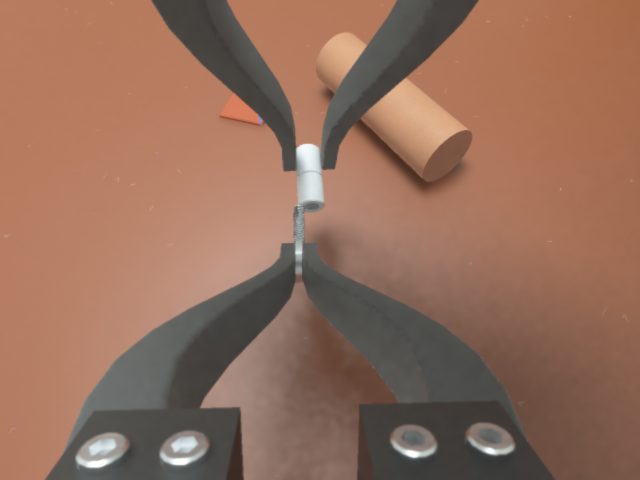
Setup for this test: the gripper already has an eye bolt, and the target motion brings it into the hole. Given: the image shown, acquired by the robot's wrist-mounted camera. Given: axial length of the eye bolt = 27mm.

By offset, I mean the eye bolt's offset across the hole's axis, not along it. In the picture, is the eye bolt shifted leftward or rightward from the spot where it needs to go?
It's shifted leftward.
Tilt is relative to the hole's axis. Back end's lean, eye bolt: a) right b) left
b
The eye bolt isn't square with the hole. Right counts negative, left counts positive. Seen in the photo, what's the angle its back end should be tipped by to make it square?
-3°
